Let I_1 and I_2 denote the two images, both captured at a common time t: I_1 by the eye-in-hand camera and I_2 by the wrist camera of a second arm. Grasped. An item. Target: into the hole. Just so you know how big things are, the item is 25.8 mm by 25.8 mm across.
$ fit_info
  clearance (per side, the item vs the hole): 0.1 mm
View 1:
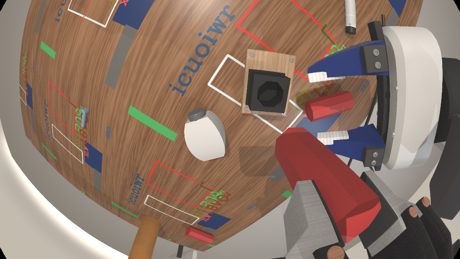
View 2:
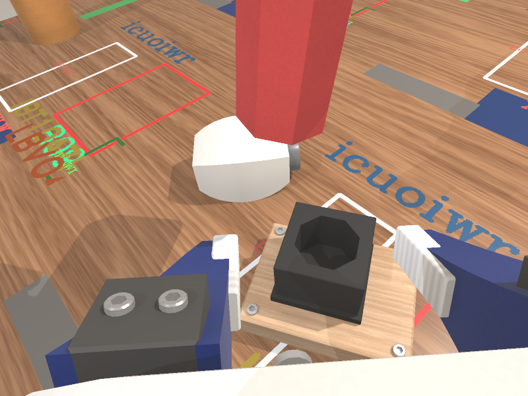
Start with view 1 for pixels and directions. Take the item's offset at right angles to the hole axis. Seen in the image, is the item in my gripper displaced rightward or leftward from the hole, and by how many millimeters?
Rightward, 2.5 mm
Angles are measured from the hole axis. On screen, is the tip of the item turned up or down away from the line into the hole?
down
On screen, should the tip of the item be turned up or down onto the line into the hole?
up
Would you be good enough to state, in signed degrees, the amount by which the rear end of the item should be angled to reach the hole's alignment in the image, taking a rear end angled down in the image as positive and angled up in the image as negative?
+7°
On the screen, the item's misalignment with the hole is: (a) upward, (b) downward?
(b) downward
